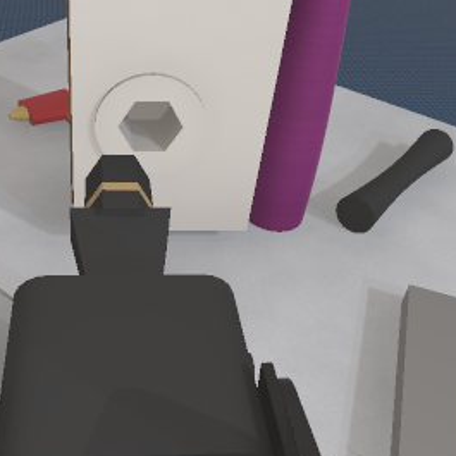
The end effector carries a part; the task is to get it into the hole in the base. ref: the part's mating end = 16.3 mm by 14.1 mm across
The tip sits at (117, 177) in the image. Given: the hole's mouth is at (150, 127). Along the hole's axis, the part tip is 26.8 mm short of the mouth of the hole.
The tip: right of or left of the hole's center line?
Left
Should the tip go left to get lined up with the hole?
No
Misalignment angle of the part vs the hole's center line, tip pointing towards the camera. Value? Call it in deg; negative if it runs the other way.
0
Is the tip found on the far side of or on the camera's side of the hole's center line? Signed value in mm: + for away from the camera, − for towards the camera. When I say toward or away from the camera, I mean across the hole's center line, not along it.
-2.2
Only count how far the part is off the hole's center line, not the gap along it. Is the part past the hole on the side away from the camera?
No
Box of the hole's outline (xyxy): [119, 101, 181, 151]
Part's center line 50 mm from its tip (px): (125, 327)
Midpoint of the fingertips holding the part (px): (129, 399)
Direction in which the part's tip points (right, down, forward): [-0.07, -0.62, 0.78]
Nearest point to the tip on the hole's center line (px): (158, 180)
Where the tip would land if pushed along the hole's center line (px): (114, 124)
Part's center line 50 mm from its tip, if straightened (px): (125, 327)
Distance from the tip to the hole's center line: 10.5 mm
